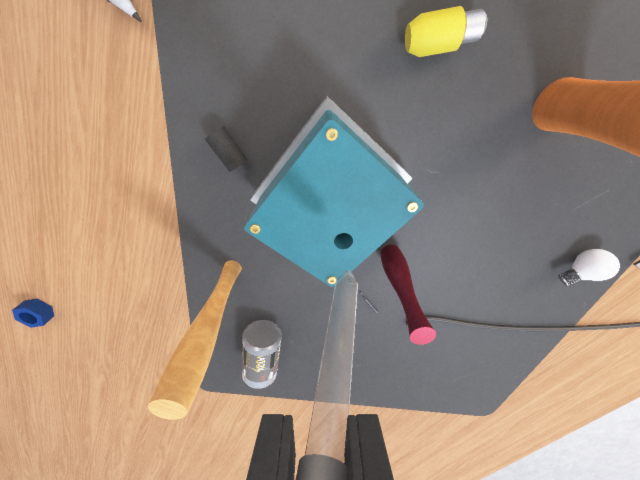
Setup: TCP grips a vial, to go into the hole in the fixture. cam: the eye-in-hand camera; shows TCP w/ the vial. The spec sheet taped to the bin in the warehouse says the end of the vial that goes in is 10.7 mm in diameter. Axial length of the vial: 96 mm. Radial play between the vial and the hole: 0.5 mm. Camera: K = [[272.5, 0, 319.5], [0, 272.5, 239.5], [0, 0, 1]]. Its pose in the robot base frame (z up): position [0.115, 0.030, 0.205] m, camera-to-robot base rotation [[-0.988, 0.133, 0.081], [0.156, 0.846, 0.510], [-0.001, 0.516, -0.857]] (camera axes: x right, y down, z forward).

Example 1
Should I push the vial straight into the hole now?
Not yet. Swing the vial's back end 9° right and 2° farther from the camera, pivoting on its tip. Then slide it straight in.

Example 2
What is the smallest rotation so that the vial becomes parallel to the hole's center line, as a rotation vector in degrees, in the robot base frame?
[-2, -9, 0]

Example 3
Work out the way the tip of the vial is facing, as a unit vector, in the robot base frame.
[-0.16, 0.04, -0.99]

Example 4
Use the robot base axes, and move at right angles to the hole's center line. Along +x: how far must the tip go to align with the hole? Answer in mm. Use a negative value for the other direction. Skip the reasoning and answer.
0

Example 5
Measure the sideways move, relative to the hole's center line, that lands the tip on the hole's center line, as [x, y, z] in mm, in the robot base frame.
[0.1, 0.2, 0.0]

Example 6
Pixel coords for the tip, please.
(348, 272)

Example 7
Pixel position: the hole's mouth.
(343, 241)

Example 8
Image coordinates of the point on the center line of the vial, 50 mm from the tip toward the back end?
(337, 357)

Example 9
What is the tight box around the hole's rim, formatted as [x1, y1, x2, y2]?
[334, 232, 353, 249]

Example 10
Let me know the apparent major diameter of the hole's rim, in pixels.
19 px

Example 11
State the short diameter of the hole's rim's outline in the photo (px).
16 px

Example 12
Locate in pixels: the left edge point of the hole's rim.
(334, 242)

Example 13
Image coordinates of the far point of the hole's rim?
(344, 249)

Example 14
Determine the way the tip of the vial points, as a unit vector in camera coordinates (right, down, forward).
[0.16, -0.50, 0.85]

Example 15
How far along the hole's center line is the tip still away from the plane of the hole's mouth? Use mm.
31 mm

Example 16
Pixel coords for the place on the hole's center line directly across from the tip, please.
(347, 272)

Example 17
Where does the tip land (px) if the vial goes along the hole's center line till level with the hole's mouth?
(343, 240)

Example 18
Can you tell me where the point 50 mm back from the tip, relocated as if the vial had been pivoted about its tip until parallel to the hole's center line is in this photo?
(360, 360)
